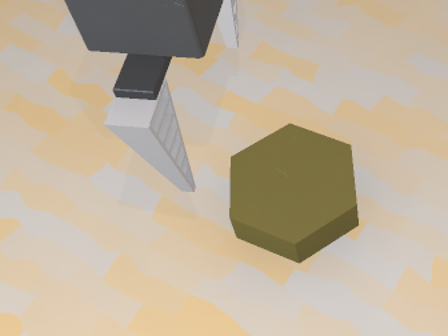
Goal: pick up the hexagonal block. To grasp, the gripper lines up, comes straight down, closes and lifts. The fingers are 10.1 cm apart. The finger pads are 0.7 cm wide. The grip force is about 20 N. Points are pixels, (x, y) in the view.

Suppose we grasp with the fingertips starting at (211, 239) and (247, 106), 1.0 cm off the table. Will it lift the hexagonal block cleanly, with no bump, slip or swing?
No.
